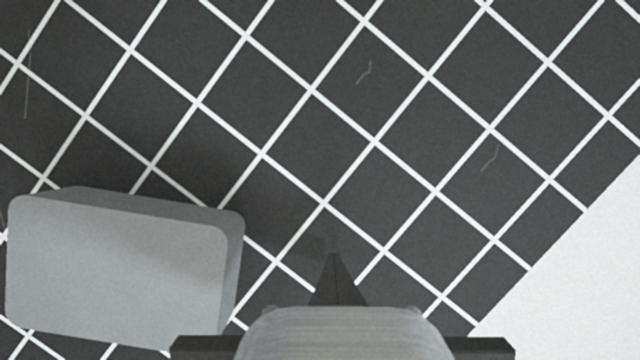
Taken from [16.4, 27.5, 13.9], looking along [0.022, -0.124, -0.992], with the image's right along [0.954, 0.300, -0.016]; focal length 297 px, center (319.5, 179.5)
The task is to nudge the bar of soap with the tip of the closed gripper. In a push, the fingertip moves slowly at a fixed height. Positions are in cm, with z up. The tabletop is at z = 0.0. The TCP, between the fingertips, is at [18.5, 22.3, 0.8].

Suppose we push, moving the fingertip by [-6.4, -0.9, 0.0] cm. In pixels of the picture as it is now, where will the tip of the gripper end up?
[194, 238]

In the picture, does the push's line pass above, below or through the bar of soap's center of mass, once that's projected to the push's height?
Above it

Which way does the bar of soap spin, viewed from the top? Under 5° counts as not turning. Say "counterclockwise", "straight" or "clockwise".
counterclockwise
